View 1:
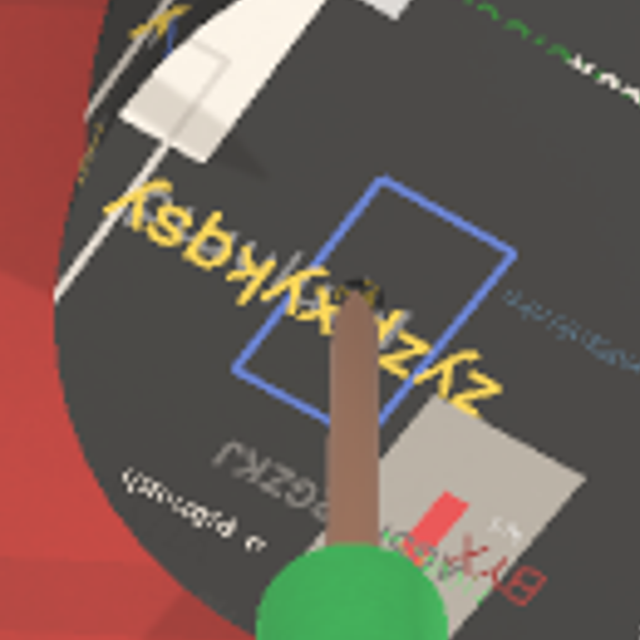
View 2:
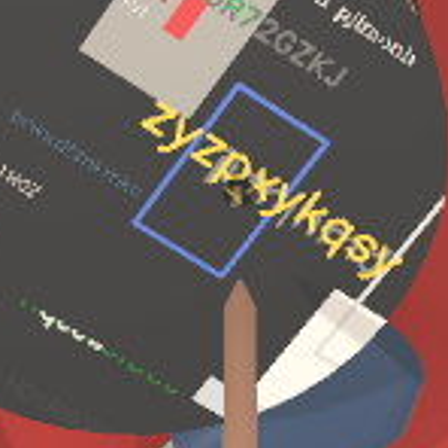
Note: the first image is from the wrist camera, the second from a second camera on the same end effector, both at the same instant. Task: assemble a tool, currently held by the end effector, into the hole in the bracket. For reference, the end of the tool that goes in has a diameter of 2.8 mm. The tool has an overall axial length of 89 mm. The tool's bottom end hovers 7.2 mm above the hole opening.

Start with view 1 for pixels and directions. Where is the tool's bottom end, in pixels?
(355, 292)
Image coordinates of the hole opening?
(359, 299)
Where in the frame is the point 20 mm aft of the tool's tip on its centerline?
(353, 469)
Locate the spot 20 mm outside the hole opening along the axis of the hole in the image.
(360, 504)
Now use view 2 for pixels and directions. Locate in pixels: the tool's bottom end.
(239, 281)
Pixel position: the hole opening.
(238, 192)
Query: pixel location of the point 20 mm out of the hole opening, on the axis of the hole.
(238, 299)
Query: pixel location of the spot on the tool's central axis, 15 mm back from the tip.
(240, 388)
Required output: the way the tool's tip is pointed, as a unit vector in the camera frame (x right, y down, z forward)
[0.00, -0.54, 0.84]
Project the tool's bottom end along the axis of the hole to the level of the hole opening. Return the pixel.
(239, 244)
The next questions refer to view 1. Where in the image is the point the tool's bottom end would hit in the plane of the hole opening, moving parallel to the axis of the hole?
(355, 226)
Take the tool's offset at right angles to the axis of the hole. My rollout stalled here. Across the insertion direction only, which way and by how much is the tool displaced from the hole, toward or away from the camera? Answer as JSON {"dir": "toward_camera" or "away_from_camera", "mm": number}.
{"dir": "toward_camera", "mm": 5.4}
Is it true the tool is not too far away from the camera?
Yes
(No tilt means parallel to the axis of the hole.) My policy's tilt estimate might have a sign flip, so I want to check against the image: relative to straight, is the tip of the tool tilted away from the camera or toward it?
The tip is tilted away from the camera.
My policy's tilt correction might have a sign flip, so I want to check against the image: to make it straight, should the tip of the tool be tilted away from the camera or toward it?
The tip should be tilted toward the camera.
